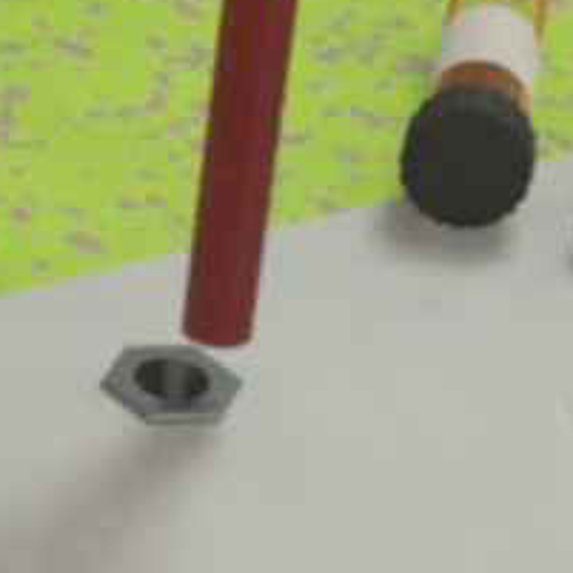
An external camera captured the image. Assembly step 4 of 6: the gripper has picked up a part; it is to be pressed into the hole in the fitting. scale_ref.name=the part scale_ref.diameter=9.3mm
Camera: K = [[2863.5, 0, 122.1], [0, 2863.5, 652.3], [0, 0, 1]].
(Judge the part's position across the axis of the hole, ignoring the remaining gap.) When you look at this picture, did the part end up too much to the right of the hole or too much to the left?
right

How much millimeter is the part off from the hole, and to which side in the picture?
4.9 mm to the right

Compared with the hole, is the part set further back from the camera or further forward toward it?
Further forward

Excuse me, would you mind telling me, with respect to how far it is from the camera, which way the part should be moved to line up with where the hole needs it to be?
Farther from the camera

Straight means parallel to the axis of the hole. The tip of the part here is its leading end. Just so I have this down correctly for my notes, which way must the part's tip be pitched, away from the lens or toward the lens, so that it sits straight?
Away

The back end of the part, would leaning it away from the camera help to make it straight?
No
